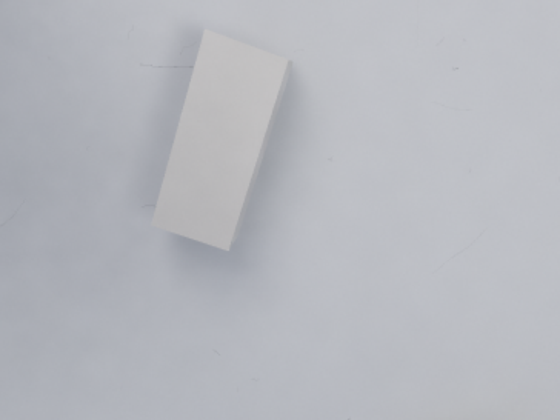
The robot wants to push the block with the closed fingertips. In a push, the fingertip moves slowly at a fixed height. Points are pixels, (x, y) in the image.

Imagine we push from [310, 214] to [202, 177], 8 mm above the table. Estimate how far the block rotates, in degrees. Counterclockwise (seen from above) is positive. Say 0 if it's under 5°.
-36
